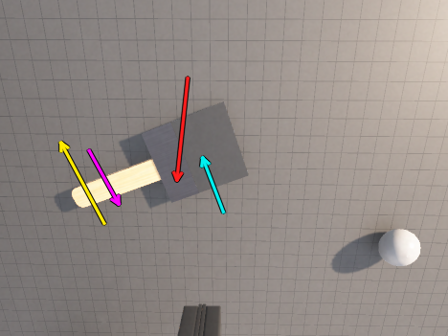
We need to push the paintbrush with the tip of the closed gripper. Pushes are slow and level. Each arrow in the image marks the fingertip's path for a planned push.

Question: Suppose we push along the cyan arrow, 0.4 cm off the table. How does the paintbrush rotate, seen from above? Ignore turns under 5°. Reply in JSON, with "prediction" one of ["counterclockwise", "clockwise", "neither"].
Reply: {"prediction": "counterclockwise"}
